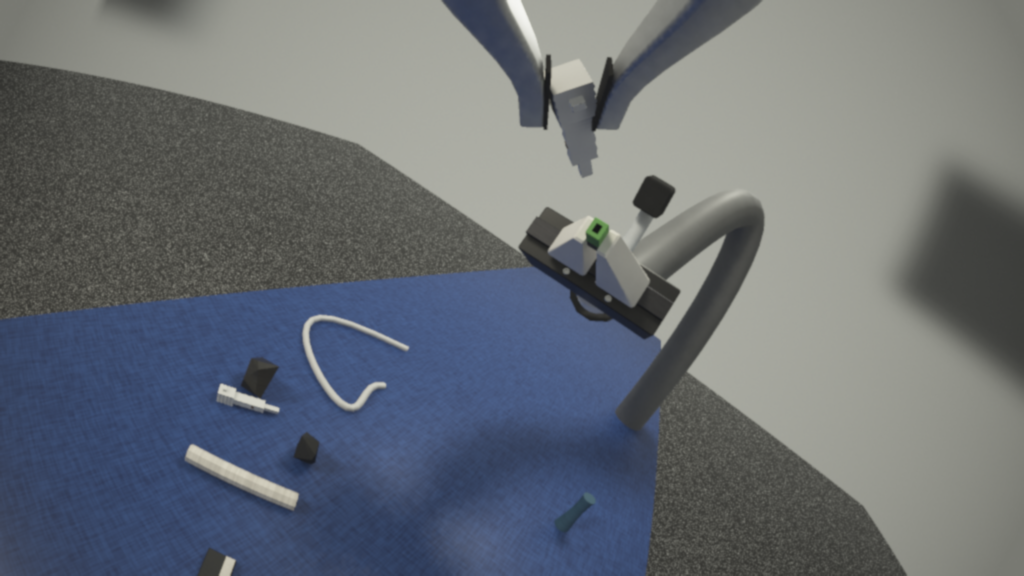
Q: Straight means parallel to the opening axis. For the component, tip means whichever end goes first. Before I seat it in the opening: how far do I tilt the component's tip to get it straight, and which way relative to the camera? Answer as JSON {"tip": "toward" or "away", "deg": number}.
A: {"tip": "away", "deg": 3.3}
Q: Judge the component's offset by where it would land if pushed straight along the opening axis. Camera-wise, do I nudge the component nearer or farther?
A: nearer
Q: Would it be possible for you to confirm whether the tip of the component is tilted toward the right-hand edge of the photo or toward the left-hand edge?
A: It is tilted toward the right-hand edge.
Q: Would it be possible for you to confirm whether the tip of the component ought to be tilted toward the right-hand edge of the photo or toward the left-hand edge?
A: It ought to be tilted toward the left-hand edge.
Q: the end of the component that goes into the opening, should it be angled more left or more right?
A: left
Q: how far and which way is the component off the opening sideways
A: 2.6 mm left
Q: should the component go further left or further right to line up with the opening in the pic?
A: further right
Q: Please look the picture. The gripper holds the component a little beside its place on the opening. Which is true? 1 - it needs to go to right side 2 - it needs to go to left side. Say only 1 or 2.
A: 1
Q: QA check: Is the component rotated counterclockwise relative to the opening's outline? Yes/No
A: No
